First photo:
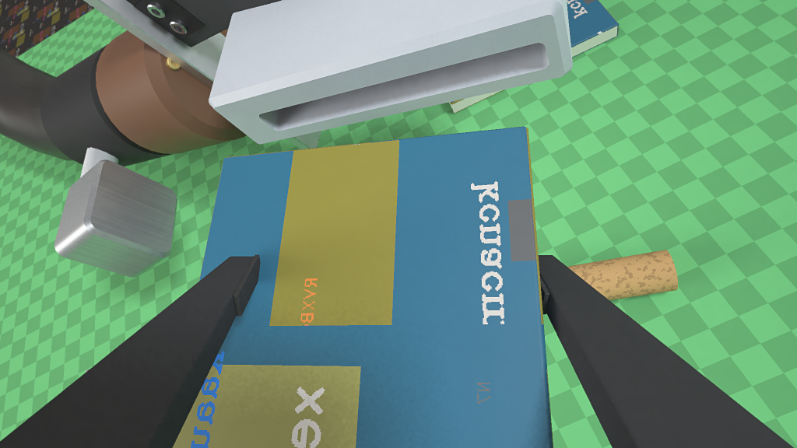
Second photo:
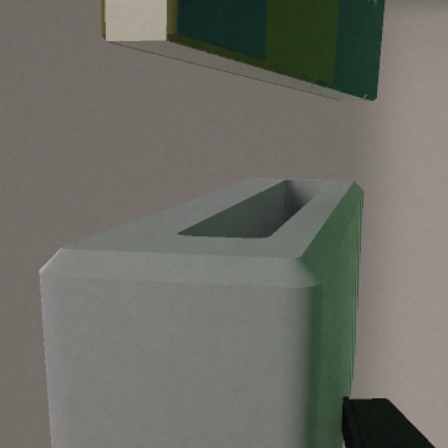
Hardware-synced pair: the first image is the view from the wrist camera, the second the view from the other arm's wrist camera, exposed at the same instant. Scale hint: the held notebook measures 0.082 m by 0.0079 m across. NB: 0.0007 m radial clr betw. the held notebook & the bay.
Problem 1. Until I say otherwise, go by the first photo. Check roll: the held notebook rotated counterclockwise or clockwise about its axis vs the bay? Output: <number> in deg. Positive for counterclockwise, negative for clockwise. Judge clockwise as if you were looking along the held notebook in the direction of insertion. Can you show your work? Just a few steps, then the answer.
Across its leading end, its midline runs from [231, 163] to [527, 133]
Matched to the bay, that would run from [247, 175] to [523, 115]
So it's rolled about 11° clockwise
=> -11
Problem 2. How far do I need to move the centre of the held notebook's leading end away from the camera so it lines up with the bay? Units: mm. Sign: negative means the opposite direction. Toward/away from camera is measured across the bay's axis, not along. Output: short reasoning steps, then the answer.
The first photo: leading end at [367, 149], bay at [388, 93]
The second photo: leading end at [286, 81], bay at [280, 198]
Let g be the gap along the axis, d the offset away from the first photo's camera, and s the offset to the right in the first photo
s ≈ -3.9 mm
In the first photo it looks 14.8 mm out along the axis: 0.78 g + 0.62 d + 0.01 s = 14.8
In the second photo it looks 15.4 mm out along the axis: 1.0 g - 0.06 d + 0.07 s = 15.4
Solving: g = 15.9 mm, d = 3.9 mm
=> -3.9
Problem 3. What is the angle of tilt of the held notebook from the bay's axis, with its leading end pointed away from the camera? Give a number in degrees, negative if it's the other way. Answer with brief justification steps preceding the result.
Leading end at [367, 149]
50 mm back along its center line: [354, 342]
If it were straight, that would be at [346, 341]
The difference has a component of 0.4 px farther from the camera
At about 0.7 px/mm, that's 0.4 / 0.7 = 0.6 mm
Its rear end leans asin(0.6 / 50) = 1° that way, so its leading end points closer to the camera
=> -1
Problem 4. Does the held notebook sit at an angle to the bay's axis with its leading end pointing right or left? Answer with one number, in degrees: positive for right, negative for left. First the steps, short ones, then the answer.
Leading end at [367, 149]
50 mm back along its center line: [354, 342]
If it were straight, that would be at [346, 341]
The difference has a component of 7.5 px right
At about 4.49 px/mm, that's 7.5 / 4.49 = 1.7 mm
Its rear end leans asin(1.7 / 50) = 2° that way, so its leading end points left
=> -2
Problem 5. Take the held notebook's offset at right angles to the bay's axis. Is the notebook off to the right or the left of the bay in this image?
The left
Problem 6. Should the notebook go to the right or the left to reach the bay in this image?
The right
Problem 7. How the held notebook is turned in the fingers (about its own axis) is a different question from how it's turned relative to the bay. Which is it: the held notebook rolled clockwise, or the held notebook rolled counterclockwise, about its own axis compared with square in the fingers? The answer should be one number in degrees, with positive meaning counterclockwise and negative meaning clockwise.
15
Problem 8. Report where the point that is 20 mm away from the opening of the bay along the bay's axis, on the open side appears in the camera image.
[382, 157]
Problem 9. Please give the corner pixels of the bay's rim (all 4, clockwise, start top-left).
[256, 115], [543, 41], [550, 67], [275, 131]
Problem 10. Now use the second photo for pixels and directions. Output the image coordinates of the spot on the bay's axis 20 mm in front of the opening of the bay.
[283, 52]
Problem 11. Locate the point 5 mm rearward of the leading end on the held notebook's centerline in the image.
[288, 41]
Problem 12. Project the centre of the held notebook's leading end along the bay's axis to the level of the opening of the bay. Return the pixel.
[283, 202]
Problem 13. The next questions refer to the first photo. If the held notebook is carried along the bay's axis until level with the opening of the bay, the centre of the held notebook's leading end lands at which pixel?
[373, 100]
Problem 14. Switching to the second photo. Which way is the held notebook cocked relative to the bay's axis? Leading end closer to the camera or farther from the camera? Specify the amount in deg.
Closer, 1°
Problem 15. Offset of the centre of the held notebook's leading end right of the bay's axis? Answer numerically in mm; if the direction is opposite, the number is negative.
0.5
